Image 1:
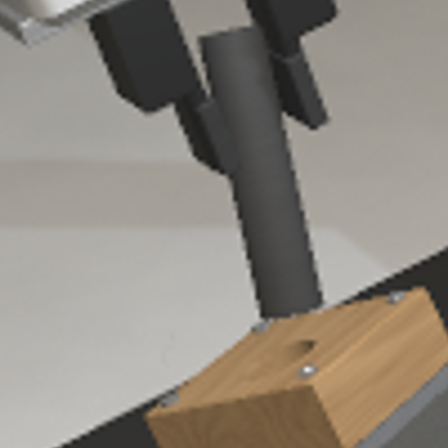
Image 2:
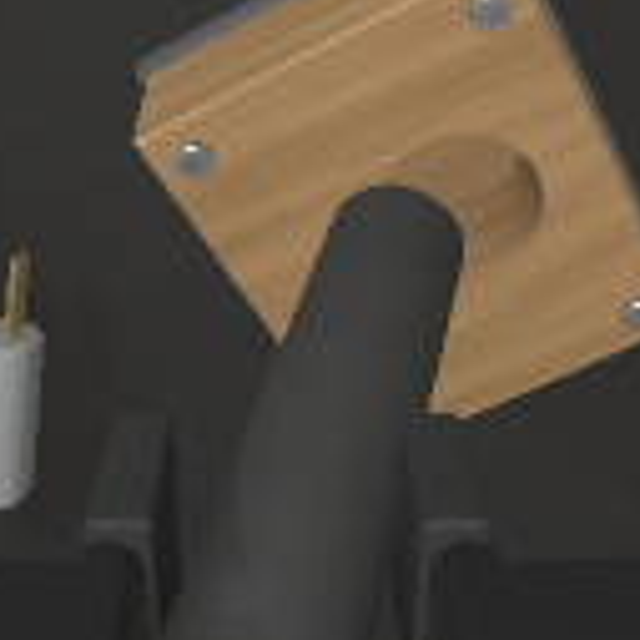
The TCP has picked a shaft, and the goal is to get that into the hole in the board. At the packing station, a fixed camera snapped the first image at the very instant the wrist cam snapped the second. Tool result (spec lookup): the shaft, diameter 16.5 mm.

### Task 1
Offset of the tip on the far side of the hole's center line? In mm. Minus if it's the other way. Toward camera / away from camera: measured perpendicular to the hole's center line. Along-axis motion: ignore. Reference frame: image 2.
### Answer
-2

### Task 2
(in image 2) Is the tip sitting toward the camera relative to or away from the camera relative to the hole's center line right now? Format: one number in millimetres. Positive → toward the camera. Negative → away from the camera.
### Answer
2

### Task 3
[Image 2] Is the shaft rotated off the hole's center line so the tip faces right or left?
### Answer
Right

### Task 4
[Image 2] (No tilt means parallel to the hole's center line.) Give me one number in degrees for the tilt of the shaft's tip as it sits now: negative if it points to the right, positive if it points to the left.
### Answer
-14°
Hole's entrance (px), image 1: x=277, y=359
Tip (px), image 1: x=292, y=311
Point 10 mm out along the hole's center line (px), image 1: x=260, y=325
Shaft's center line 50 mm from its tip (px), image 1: x=249, y=119
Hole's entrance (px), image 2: x=462, y=208
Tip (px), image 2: x=396, y=244
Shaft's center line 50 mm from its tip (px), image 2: x=298, y=547
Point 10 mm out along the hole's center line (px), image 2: x=471, y=251
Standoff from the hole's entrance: 9 mm
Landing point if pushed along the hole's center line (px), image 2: x=390, y=205
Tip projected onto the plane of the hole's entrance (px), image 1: x=308, y=342
